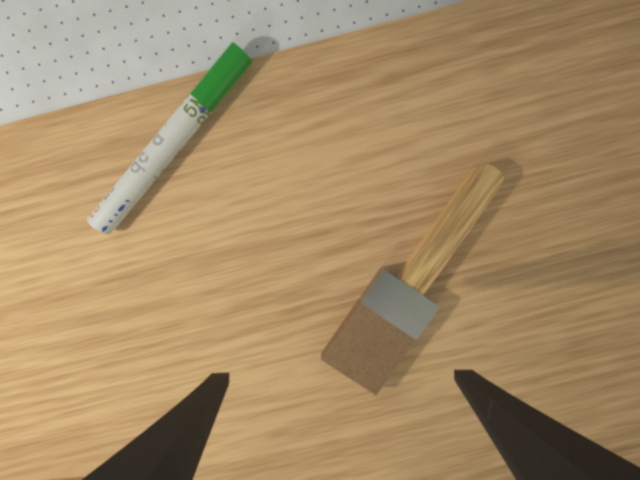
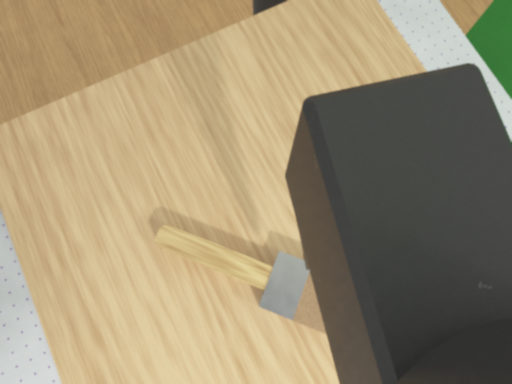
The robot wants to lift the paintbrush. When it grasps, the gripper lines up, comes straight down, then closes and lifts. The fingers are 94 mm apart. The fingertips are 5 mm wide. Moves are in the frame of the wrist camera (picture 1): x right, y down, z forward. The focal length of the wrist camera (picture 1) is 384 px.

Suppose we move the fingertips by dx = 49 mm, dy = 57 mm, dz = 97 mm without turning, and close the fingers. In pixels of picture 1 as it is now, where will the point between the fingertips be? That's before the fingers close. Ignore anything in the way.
(406, 408)

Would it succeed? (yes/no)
no
